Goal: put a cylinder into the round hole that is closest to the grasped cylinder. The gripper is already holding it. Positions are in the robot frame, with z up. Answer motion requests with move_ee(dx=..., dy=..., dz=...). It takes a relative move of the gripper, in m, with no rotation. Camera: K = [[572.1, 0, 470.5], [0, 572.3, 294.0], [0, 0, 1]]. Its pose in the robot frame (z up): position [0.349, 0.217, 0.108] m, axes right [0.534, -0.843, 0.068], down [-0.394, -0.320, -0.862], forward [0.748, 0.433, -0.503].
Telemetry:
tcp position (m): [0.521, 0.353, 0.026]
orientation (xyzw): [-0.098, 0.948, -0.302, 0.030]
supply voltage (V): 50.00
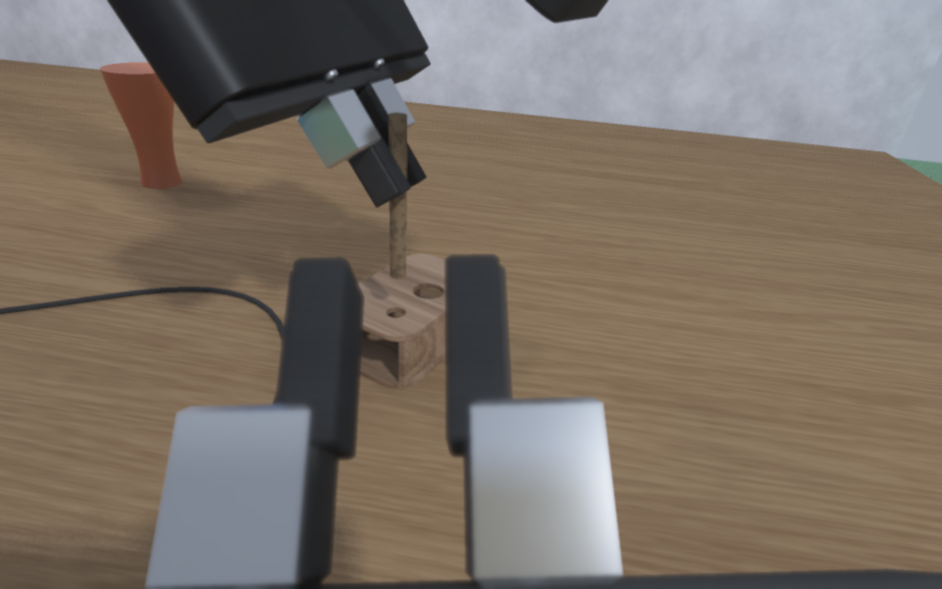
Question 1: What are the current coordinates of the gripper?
[0.521, 0.353, 0.026]
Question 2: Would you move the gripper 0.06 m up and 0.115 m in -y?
move_ee(dx=0.000, dy=-0.115, dz=0.060)
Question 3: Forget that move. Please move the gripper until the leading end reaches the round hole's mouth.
move_ee(dx=-0.001, dy=0.001, dz=-0.019)
